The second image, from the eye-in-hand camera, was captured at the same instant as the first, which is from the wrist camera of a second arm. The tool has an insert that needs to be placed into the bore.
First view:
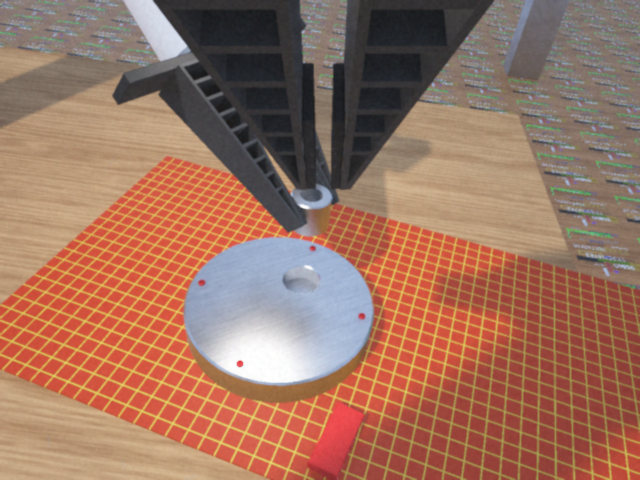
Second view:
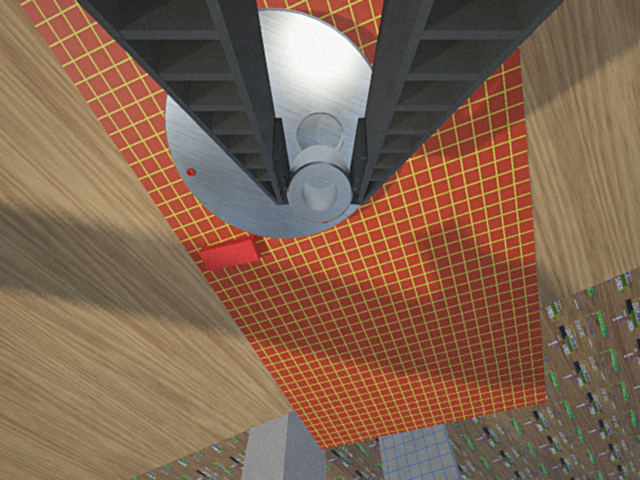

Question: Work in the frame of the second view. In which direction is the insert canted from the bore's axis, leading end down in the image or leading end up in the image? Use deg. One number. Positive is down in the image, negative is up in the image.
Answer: 0

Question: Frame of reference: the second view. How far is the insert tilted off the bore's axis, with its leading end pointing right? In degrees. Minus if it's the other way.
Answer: 0

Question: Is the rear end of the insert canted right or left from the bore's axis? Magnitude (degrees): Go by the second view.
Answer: 0°

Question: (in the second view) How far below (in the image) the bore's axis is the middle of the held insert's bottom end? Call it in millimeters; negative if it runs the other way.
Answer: 2
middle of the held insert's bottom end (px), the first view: (309, 223)
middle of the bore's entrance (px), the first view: (301, 279)
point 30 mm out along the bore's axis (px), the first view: (303, 246)
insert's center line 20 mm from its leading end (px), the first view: (311, 197)
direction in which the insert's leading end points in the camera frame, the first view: [-0.09, 0.73, 0.68]
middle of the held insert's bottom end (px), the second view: (320, 173)
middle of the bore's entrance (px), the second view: (320, 137)
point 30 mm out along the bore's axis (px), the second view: (319, 153)
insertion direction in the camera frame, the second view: [0.00, -0.50, 0.87]
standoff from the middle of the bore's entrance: 51 mm
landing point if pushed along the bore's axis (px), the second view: (320, 142)
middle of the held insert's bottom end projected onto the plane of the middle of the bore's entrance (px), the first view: (304, 280)
